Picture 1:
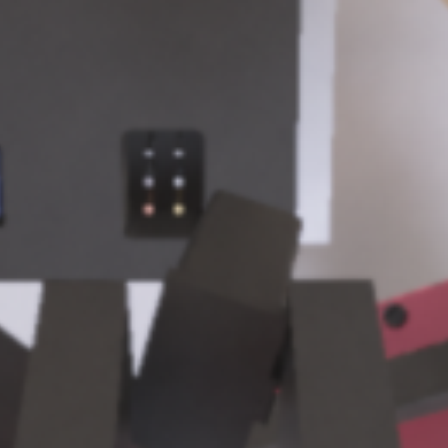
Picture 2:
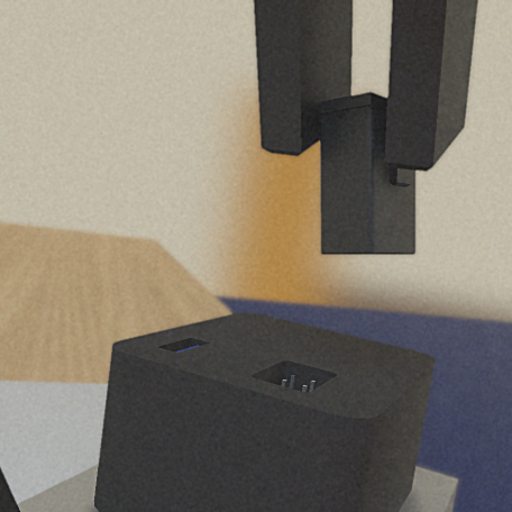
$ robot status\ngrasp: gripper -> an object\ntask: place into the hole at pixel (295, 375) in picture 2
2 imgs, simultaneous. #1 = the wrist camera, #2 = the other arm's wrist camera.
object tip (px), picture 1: (241, 261)
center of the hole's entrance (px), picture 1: (163, 185)
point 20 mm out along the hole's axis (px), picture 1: (156, 247)
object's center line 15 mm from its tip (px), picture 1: (219, 323)
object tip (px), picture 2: (369, 254)
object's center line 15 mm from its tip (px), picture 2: (369, 169)
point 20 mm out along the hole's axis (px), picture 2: (312, 270)
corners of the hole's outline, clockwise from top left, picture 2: (248, 376), (285, 359), (339, 374), (308, 393)
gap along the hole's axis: 25 mm
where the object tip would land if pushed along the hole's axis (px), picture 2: (346, 388)
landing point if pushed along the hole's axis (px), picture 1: (235, 183)
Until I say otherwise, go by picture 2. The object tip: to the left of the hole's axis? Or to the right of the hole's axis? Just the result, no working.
right
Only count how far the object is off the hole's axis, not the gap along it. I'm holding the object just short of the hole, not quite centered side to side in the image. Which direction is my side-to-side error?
Rightward.
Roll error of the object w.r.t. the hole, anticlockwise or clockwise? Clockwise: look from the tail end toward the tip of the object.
clockwise
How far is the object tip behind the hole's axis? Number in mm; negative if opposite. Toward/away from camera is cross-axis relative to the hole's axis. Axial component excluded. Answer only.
-3
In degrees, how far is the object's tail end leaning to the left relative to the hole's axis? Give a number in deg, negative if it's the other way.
9
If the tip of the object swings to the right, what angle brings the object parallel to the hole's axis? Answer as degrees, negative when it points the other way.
-9
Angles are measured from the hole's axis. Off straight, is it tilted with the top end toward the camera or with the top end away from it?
Top away
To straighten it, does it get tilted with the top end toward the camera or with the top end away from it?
Top toward
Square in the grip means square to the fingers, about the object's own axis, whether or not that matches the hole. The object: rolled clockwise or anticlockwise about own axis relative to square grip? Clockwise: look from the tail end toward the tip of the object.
clockwise
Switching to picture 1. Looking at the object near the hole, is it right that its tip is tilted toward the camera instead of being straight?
No
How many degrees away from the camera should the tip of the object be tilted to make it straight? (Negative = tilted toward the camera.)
-2°
